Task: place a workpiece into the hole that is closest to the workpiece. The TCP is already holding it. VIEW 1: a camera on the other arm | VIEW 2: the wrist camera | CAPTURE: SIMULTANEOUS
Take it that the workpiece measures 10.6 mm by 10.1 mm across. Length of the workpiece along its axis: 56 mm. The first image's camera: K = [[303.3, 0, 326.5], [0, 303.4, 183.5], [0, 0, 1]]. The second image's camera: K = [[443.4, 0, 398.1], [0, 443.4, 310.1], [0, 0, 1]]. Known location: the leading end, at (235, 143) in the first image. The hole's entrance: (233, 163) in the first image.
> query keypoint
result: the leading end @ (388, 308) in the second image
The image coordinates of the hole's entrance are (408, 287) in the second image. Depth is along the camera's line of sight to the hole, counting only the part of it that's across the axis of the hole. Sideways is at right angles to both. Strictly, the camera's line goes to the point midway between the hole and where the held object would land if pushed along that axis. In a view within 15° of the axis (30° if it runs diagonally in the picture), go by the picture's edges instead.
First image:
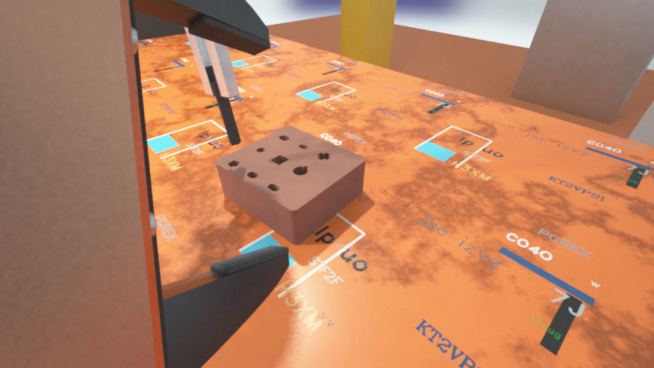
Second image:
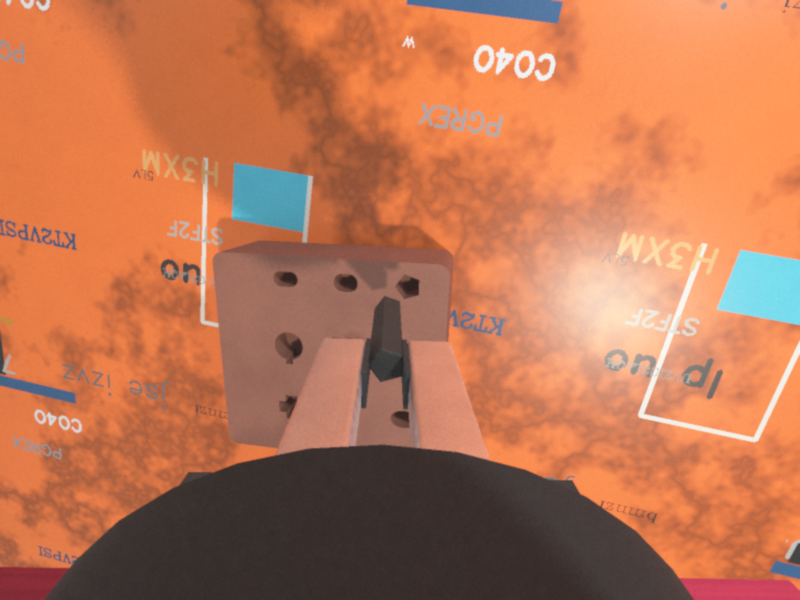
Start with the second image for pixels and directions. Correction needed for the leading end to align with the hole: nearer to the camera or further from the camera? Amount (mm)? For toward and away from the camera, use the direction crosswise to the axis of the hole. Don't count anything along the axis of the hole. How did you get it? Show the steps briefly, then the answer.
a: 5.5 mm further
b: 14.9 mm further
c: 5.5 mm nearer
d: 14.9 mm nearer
The second image: leading end at (388, 308), hole at (408, 287)
The first image: leading end at (235, 143), hole at (233, 163)
Let g be the gap along the axis, d the offset away from the second image's camera, and s the offset to the right in the second image
s ≈ -2.4 mm
In the second image it looks 11.3 mm out along the axis: 0.27 g + 0.96 d + 0.02 s = 11.3
In the first image it looks 17.8 mm out along the axis: 0.85 g + 0.53 s = 17.8
Solving: g = 22.4 mm, d = 5.5 mm
Answer: c

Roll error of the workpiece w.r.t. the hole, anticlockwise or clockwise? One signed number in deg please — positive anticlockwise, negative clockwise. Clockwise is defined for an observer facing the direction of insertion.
-1

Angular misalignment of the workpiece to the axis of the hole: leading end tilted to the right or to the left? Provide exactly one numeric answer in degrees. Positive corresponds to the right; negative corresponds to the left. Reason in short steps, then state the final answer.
Leading end at (388, 308)
50 mm back along its center line: (387, 358)
If it were straight, that would be at (358, 355)
The difference has a component of 26.3 px to the right
At about 3.38 px/mm, that's 26.3 / 3.38 = 7.8 mm
Its rear end leans asin(7.8 / 50) = 9° that way, so its leading end points to the left
Answer: -9

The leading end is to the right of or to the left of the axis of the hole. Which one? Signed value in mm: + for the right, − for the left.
-2.4
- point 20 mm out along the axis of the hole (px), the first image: (229, 145)
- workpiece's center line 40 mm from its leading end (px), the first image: (222, 100)
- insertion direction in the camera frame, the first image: [0.00, 0.79, 0.61]
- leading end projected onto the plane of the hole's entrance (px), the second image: (397, 294)
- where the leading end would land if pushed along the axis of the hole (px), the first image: (239, 163)

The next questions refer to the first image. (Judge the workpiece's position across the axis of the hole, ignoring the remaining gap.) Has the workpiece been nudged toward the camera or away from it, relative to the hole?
Toward it

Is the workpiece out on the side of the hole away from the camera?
No
